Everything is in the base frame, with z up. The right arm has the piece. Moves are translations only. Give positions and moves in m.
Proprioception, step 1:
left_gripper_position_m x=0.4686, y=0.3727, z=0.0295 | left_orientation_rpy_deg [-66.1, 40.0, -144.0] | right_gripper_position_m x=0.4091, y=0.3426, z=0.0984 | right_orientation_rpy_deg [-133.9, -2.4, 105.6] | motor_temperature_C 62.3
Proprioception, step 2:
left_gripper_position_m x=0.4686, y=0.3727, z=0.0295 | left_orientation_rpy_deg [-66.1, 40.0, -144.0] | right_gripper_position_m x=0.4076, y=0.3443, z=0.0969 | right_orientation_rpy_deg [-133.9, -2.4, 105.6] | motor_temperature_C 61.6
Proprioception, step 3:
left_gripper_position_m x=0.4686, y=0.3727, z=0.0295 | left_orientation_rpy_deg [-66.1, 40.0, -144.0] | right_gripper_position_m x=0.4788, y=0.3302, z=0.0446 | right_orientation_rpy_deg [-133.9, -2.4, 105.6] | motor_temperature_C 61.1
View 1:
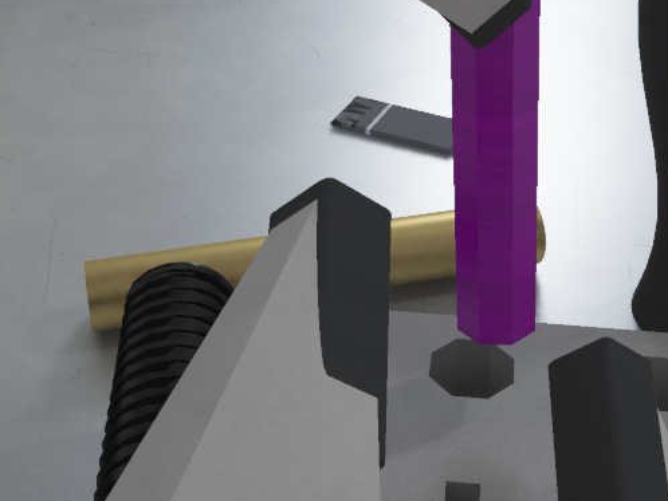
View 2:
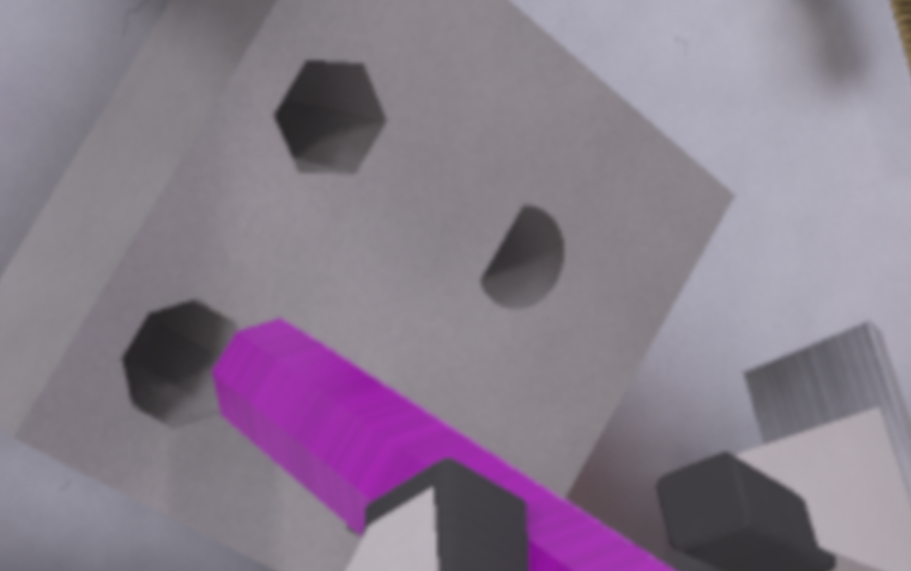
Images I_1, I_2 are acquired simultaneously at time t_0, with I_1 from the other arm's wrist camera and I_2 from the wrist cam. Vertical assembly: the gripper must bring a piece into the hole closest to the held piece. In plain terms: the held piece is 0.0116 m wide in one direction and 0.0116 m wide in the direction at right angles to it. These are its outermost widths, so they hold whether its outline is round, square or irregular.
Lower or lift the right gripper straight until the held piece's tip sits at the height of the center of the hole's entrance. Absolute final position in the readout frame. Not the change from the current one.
x=0.4788, y=0.3302, z=0.0326
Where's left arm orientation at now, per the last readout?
[-66.1, 40.0, -144.0]
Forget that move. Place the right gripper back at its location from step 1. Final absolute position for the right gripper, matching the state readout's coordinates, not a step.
x=0.4091, y=0.3426, z=0.0984
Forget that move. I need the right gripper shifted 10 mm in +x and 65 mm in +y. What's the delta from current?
x=0.0100, y=0.0650, z=0.0000
